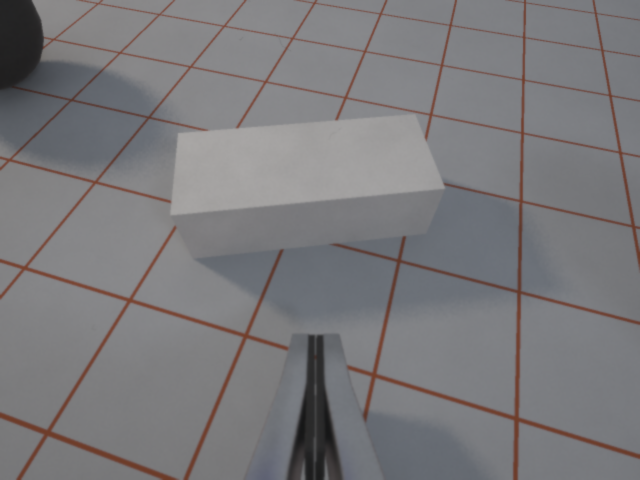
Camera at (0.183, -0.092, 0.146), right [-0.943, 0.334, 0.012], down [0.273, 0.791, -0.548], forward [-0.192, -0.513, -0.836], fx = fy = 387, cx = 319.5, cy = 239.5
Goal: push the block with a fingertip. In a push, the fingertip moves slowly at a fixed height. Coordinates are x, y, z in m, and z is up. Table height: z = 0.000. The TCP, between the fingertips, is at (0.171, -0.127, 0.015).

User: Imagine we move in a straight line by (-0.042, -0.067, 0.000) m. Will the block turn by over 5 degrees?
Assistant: Yes

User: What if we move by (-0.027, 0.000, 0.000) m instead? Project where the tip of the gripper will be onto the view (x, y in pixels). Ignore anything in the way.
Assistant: (388, 335)

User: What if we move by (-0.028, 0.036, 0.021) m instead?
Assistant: (464, 434)
